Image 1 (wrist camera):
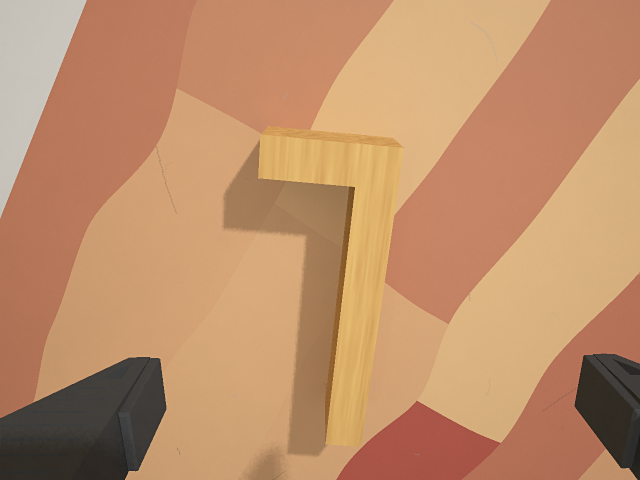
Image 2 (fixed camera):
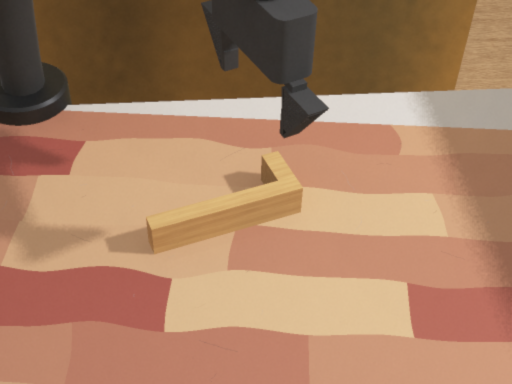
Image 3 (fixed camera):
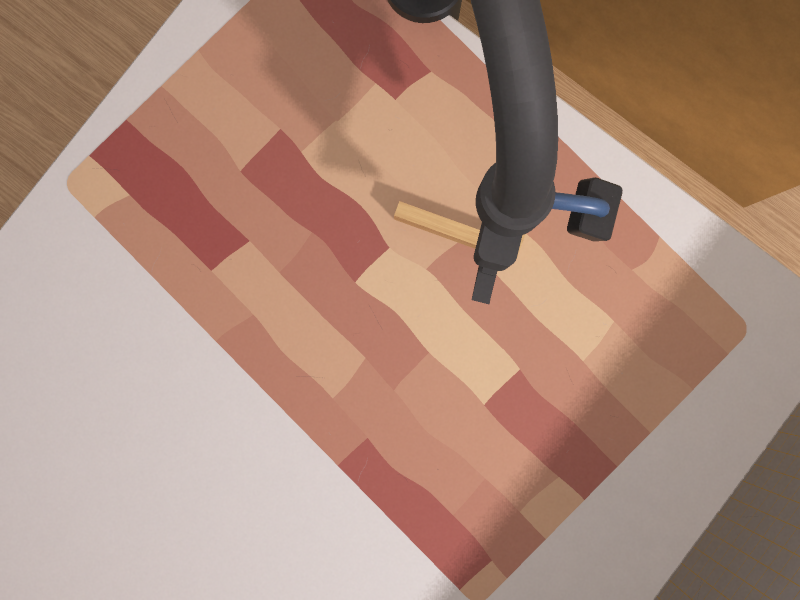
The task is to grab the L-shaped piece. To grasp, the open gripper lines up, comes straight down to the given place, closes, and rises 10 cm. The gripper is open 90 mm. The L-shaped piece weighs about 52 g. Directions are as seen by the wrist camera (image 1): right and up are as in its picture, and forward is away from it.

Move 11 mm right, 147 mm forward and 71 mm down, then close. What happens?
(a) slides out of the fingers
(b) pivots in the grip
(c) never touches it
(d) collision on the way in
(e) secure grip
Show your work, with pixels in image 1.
Open fingertips: [275, 439] and [451, 438]
Their height above the table: 8 mm
Way in: clear.
Between the pads: nothing. They close 8 mm to the side of it.
Answer: c

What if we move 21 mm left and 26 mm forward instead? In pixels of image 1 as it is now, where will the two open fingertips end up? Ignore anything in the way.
[118, 355] and [451, 352]

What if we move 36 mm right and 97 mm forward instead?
[323, 315] and [542, 314]

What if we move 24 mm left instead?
[52, 383] and [464, 380]

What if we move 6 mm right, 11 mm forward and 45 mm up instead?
[201, 183] and [577, 179]

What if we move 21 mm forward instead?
[188, 360] and [536, 357]

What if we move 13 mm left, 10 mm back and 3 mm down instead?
[82, 411] and [537, 408]

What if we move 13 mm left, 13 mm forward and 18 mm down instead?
[128, 439] and [496, 437]
